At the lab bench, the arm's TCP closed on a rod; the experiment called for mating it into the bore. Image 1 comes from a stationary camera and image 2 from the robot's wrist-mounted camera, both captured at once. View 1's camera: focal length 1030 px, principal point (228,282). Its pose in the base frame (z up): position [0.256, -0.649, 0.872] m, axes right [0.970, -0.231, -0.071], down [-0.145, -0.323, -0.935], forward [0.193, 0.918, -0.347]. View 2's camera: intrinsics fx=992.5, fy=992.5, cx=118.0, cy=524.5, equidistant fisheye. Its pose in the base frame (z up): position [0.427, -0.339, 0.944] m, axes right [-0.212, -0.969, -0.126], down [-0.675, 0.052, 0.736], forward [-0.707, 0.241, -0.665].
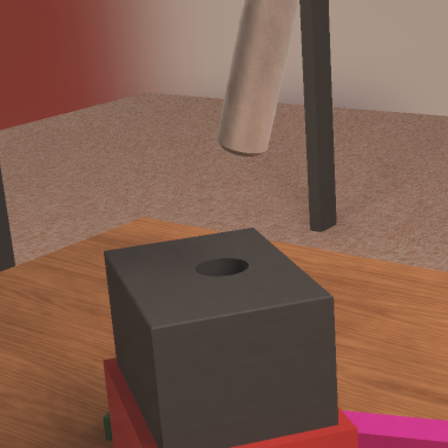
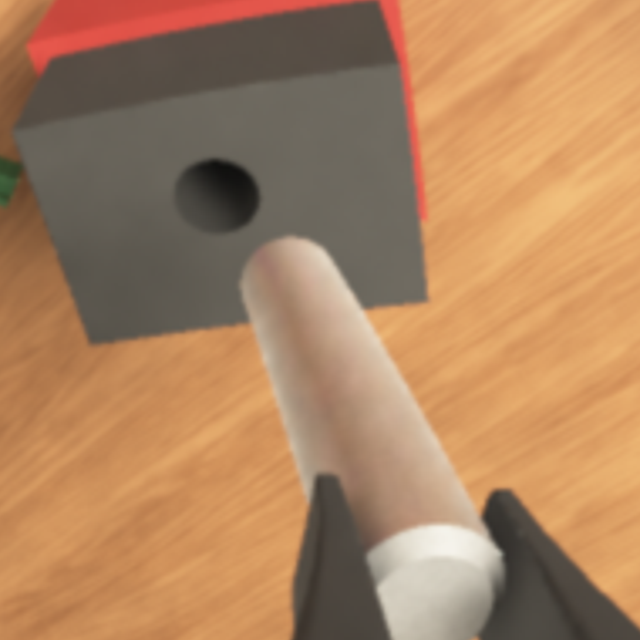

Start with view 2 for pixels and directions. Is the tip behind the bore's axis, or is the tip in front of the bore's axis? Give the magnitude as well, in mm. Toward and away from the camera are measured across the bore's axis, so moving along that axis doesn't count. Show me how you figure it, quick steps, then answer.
View 2: tip at (287,280), bore at (216,197)
View 1: tip at (241,149), bore at (222,267)
Let g be the gap along the axis, d the offset away from view 2's camera, and s the offset to the right in view 2
s ≈ 14.4 mm
In view 2 it looks 13.2 mm out along the axis: 0.48 g + 0.87 d - 0.06 s = 13.2
In view 1 it looks 37.7 mm out along the axis: 0.94 g - 0.01 d - 0.33 s = 37.7
Solving: g = 45.1 mm, d = -8.7 mm
Answer: In front, 8.7 mm
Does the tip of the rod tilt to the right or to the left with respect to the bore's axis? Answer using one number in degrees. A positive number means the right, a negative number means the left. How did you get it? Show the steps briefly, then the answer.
Tip at (287,280)
50 mm back along its center line: (345,407)
If it were straight, that would be at (287,480)
The difference has a component of 48.6 px to the right
At about 7.38 px/mm, that's 48.6 / 7.38 = 6.6 mm
Its tail end leans asin(6.6 / 50) = 8° that way, so its tip points to the left
Answer: -8
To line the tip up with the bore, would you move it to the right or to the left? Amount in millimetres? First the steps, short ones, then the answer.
Tip at (287,280), bore at (216,197)
Gap along the axis ≈ 45.0 mm
Pushed straight in, it lands at (285,165)
Its miss has a component of 67.3 px to the right
Scale that way ≈ 4.66 px/mm
Offset = 67.3 / 4.66 = 14.4 mm
Answer: Left, 14.4 mm
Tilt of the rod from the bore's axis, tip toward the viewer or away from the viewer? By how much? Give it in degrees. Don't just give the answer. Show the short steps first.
Tip at (287,280)
50 mm back along its center line: (345,407)
If it were straight, that would be at (287,480)
The difference has a component of 67.2 px toward the viewer
At about 5.48 px/mm, that's 67.2 / 5.48 = 12.3 mm
Its tail end leans asin(12.3 / 50) = 14° that way, so its tip points away from the viewer
Answer: Away, 14°
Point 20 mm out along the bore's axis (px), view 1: (217,212)
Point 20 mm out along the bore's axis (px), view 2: (212,244)
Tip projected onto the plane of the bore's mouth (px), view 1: (249,278)
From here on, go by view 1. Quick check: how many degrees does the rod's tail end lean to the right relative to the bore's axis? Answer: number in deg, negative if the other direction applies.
14
